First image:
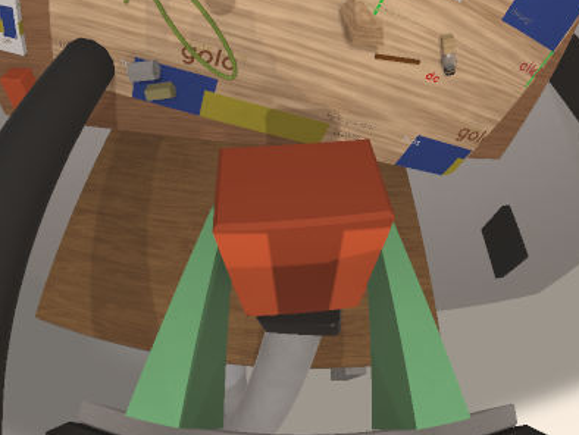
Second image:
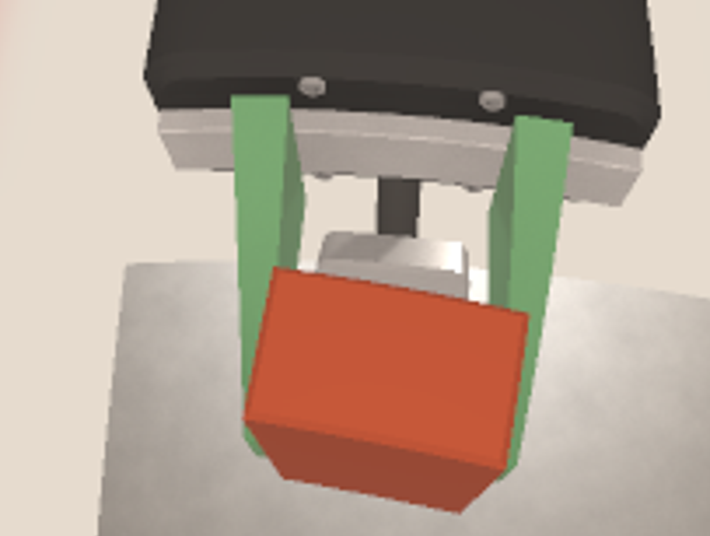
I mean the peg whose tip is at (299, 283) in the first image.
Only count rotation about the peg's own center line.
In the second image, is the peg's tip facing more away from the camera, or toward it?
Toward
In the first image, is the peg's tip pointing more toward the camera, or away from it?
Away
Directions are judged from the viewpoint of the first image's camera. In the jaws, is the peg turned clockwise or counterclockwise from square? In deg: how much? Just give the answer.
6 deg counterclockwise
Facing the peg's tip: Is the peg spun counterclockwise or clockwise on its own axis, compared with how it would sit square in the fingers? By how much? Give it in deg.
6 deg clockwise
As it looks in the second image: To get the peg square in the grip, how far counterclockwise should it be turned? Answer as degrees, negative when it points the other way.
+6
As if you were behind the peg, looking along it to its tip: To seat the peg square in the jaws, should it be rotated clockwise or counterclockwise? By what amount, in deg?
6 deg clockwise
